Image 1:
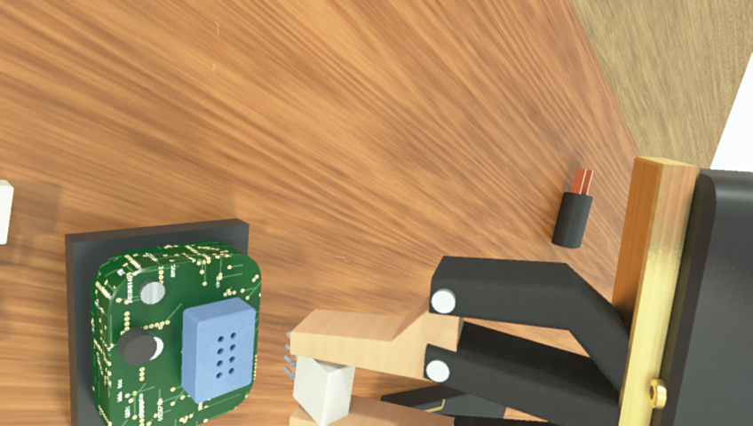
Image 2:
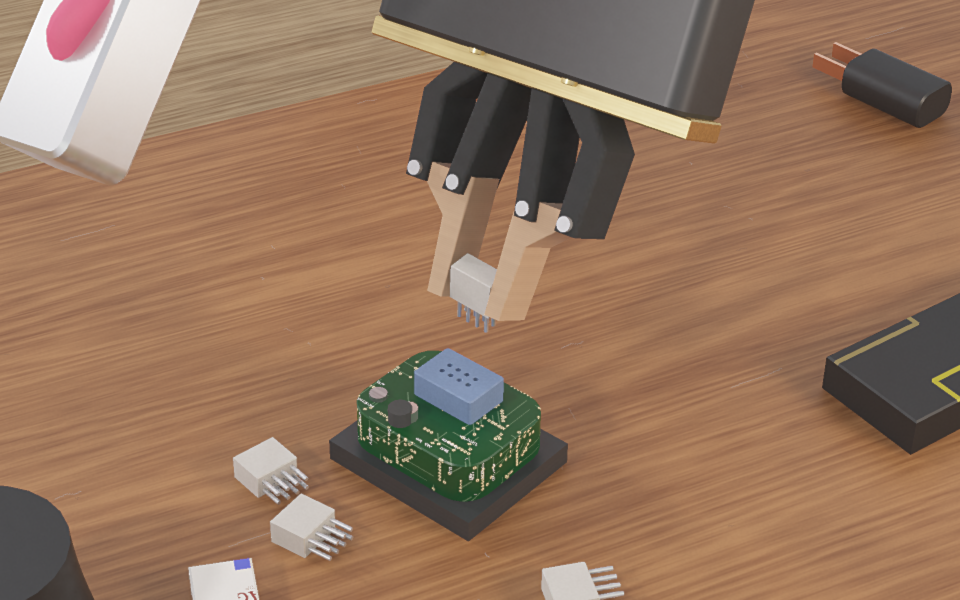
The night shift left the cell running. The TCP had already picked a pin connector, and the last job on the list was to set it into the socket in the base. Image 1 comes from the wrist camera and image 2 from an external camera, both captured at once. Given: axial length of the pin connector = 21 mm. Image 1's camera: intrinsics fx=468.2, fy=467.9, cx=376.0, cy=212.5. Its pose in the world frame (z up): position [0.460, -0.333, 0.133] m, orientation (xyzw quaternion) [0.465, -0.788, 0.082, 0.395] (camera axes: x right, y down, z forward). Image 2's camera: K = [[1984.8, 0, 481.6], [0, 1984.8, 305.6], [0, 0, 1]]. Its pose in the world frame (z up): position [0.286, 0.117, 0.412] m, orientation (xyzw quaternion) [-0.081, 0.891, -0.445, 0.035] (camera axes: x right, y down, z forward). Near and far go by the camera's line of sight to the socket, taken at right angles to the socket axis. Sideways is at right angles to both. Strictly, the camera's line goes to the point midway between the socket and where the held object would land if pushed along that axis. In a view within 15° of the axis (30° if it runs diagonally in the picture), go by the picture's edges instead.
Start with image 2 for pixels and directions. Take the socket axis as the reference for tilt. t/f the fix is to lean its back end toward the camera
false

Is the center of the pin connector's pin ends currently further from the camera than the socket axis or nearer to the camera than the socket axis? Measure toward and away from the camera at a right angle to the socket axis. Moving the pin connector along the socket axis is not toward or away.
further

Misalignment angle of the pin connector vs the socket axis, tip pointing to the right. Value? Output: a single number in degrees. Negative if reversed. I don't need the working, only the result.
-2

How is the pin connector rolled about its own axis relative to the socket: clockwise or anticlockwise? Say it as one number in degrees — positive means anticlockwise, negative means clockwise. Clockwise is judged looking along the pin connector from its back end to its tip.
2
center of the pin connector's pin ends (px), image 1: (292, 349)
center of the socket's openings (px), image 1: (226, 355)
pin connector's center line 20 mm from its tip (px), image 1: (337, 393)
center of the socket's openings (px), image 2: (458, 374)
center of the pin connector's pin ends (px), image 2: (476, 320)
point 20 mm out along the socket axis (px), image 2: (458, 322)
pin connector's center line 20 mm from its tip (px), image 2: (478, 271)
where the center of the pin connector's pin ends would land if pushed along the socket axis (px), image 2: (475, 350)
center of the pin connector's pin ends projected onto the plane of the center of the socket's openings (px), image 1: (268, 331)
